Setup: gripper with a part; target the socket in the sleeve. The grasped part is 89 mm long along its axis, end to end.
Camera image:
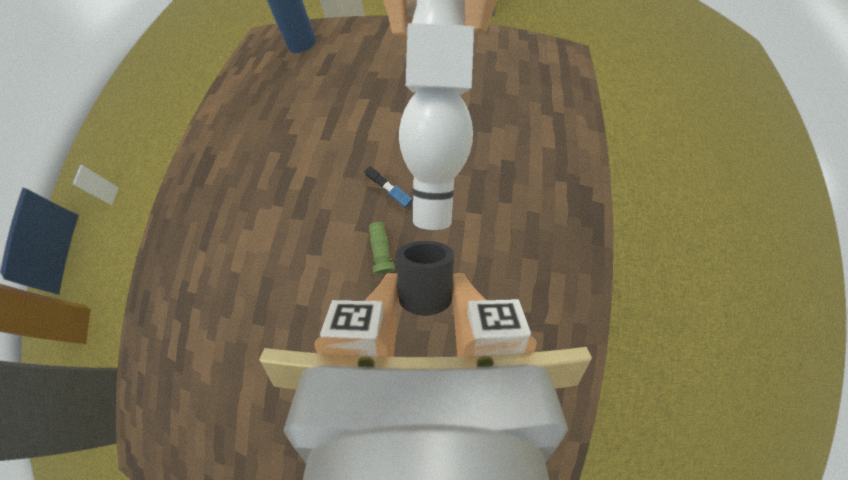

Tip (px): (432, 223)
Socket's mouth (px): (425, 253)
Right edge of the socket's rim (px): (446, 253)
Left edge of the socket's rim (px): (403, 253)
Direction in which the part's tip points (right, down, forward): [-0.03, 0.91, 0.40]
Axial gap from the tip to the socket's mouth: 12.3 mm
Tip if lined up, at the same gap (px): (425, 224)

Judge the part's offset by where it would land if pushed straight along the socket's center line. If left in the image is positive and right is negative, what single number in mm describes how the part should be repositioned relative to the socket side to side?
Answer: +2.7 mm

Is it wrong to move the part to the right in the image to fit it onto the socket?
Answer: Yes

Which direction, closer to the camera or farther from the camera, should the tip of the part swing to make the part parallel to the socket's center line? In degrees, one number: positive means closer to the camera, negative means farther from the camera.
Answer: -2

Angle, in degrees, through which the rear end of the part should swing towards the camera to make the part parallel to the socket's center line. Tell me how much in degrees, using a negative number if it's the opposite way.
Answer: 2

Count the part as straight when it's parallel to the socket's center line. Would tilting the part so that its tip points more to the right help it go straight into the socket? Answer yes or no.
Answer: yes

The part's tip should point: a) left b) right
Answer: b
